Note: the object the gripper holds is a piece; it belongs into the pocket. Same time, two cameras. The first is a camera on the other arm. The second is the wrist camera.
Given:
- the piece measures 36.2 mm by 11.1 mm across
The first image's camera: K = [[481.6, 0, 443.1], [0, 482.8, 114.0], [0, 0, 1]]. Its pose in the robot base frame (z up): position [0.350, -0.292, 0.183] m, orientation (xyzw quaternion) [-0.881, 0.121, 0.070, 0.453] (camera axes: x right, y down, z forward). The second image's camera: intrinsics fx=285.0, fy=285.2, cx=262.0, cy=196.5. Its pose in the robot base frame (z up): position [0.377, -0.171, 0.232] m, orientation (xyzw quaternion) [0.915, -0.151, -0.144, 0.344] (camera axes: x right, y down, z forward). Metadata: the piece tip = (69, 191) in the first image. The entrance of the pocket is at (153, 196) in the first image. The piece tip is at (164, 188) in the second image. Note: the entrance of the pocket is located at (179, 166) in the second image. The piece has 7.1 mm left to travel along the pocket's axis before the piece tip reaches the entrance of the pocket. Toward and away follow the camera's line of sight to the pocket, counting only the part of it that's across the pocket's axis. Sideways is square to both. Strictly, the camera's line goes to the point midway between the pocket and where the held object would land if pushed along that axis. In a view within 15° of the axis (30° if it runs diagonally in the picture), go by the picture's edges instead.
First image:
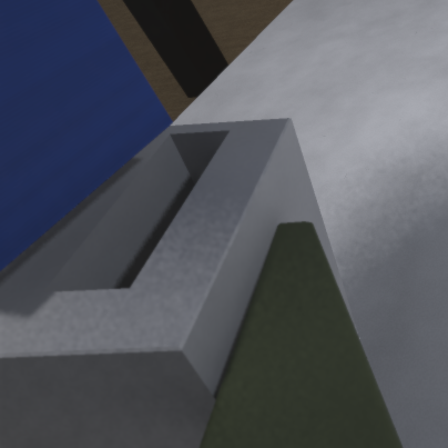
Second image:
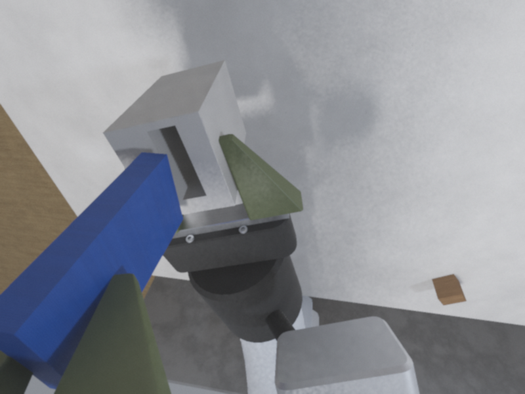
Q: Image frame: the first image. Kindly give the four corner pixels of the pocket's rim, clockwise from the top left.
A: (169, 134), (230, 130), (129, 288), (42, 292)
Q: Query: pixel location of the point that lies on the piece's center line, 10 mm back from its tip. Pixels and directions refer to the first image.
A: (26, 140)
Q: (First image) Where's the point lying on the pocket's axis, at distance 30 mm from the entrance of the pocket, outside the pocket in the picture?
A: (64, 38)
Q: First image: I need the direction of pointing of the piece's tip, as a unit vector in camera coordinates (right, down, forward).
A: [0.22, 0.83, 0.52]
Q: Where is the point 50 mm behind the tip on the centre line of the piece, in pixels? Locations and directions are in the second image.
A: (96, 280)
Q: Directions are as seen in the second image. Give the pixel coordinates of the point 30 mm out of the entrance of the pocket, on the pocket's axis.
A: (159, 209)
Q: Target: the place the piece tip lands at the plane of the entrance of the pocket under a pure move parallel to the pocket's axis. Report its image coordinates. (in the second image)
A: (168, 179)
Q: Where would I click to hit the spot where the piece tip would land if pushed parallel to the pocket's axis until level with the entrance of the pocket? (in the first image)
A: (91, 222)
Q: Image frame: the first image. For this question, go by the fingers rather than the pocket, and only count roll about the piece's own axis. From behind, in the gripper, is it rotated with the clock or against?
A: with
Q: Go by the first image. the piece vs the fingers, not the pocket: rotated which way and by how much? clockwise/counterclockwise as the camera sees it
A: clockwise, 4°
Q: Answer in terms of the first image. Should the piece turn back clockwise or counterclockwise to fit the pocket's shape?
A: counterclockwise
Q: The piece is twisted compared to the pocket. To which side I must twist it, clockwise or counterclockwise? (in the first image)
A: Counterclockwise
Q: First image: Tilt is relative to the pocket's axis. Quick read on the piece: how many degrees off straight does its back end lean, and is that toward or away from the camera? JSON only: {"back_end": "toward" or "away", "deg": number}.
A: {"back_end": "away", "deg": 7}
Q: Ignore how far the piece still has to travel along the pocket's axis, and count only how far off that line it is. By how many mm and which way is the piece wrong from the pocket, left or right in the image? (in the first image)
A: 9.5 mm left
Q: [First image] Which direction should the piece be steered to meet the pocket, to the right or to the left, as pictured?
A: It should be steered to the right.
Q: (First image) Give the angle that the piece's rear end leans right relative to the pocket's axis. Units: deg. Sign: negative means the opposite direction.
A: -4
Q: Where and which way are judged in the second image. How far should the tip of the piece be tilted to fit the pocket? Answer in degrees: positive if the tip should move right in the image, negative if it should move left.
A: -7°
